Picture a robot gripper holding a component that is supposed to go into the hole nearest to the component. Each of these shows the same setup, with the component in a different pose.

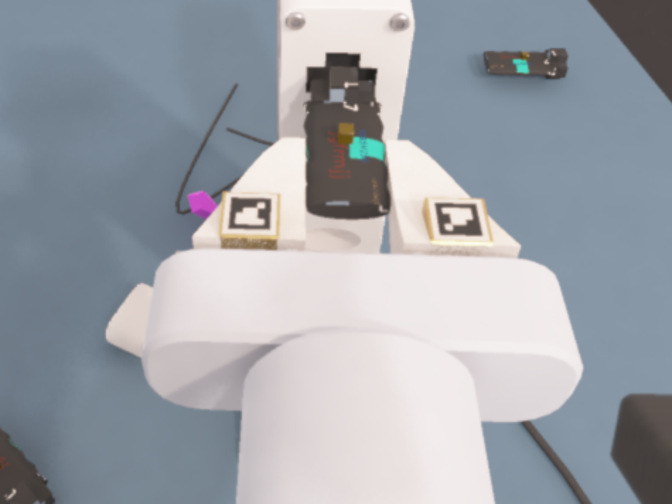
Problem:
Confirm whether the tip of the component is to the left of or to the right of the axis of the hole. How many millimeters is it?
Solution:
0.0 mm
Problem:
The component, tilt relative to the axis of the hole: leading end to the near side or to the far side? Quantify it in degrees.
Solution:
0 degrees
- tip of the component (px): [341, 90]
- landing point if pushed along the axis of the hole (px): [341, 80]

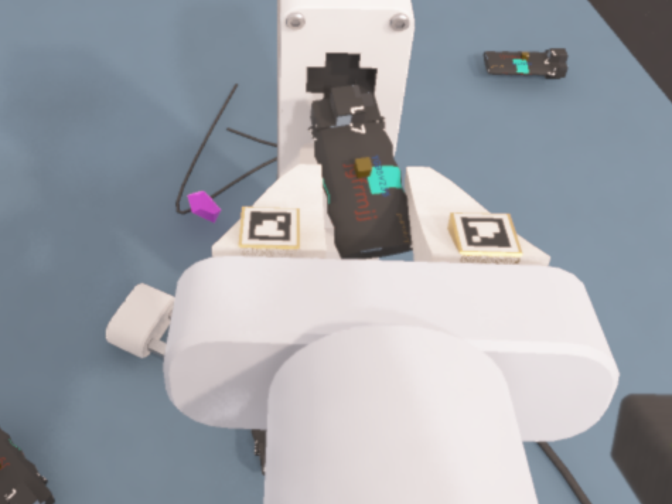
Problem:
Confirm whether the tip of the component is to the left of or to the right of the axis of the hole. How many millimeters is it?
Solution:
left, 0.4 mm
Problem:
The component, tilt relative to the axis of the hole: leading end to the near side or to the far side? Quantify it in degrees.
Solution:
near side, 17 degrees
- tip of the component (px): [341, 103]
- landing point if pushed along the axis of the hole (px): [340, 81]

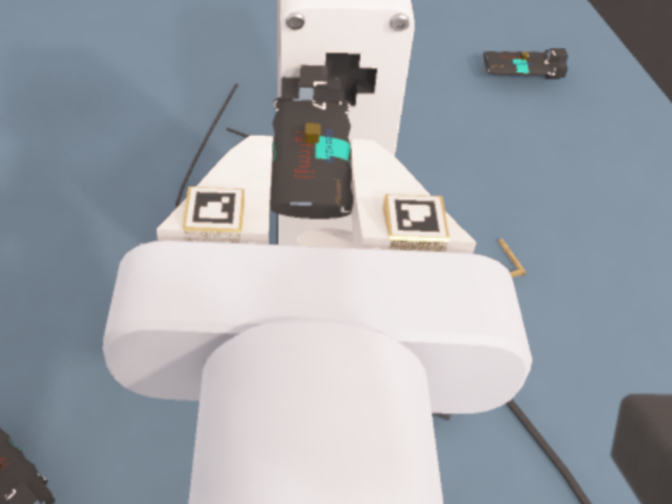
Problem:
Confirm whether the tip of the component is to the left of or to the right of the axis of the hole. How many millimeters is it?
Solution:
left, 10.9 mm
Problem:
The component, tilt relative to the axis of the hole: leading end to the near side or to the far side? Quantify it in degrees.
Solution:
near side, 3 degrees
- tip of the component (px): [312, 86]
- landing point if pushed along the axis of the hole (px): [312, 83]

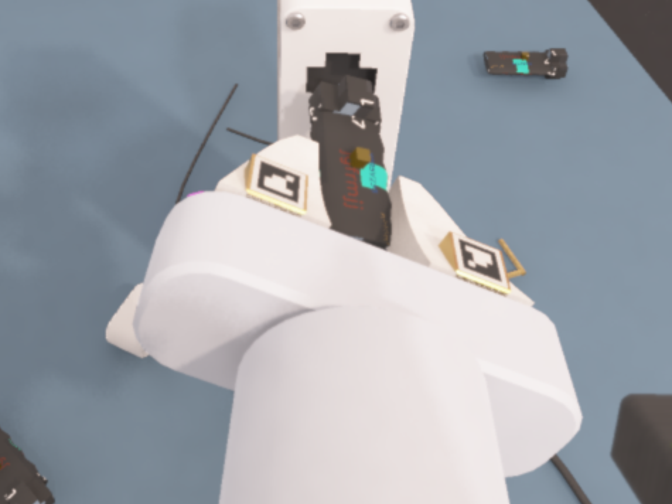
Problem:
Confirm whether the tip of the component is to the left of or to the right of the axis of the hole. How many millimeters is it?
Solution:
right, 0.6 mm
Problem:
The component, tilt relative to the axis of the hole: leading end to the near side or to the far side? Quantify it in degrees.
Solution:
near side, 12 degrees
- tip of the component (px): [343, 95]
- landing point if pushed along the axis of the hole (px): [342, 69]
